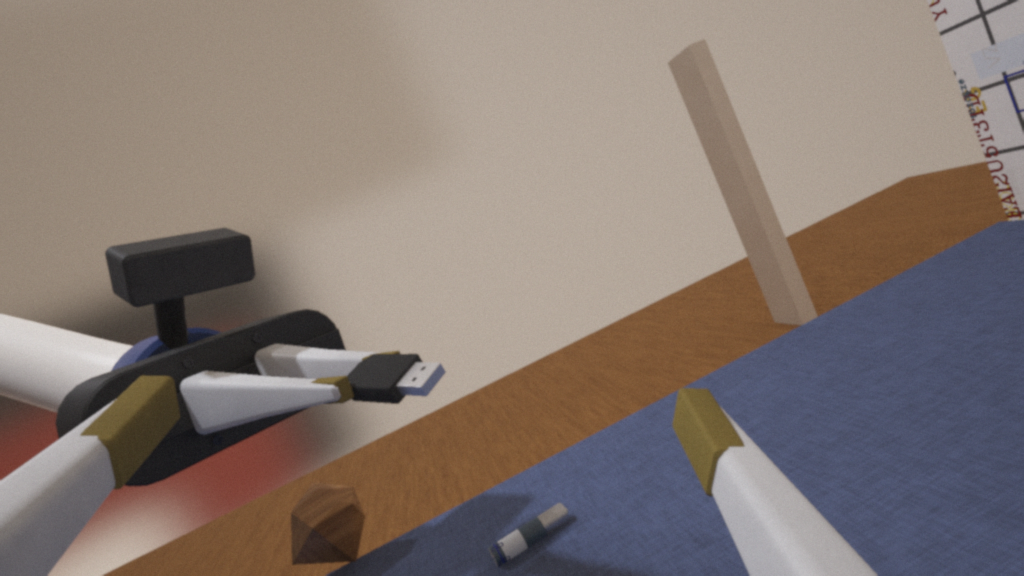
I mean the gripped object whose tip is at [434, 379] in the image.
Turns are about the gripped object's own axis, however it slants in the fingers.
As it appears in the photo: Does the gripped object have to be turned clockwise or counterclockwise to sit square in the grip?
Clockwise
